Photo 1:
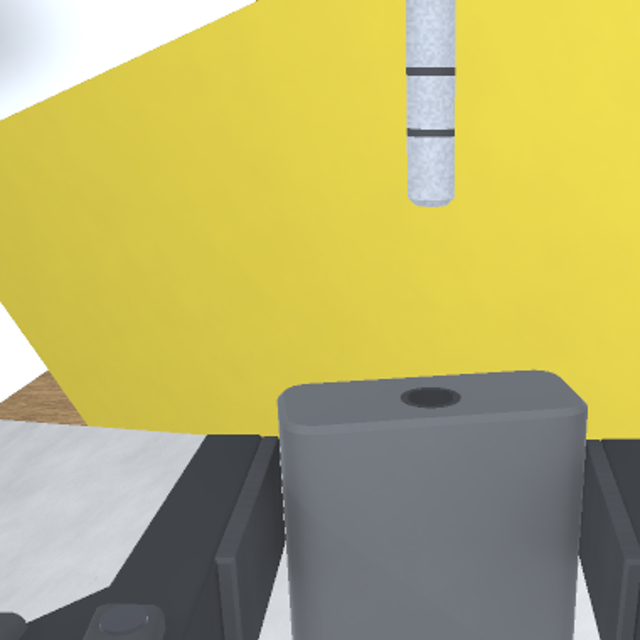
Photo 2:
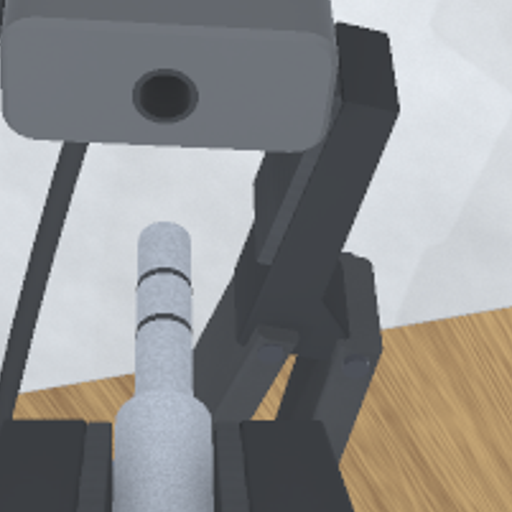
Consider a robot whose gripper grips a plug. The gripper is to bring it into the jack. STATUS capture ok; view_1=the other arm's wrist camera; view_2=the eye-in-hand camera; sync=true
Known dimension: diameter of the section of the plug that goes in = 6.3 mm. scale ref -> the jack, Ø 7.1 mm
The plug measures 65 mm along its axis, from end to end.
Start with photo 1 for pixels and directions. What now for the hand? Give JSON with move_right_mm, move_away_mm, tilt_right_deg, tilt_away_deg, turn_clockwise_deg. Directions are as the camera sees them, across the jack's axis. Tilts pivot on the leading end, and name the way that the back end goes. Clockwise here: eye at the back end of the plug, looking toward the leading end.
{"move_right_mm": -0.1, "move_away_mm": 0.2, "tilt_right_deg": 0, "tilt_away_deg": 0, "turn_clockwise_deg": 0}
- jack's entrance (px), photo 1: (430, 397)
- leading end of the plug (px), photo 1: (431, 204)
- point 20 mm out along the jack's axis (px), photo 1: (430, 262)
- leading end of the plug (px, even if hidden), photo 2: (164, 236)
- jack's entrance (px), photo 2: (165, 96)
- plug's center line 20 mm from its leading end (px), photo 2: (163, 355)
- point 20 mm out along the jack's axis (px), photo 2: (164, 192)
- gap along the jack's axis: 28.0 mm
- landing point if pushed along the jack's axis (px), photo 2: (165, 98)
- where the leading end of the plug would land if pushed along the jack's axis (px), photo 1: (431, 398)
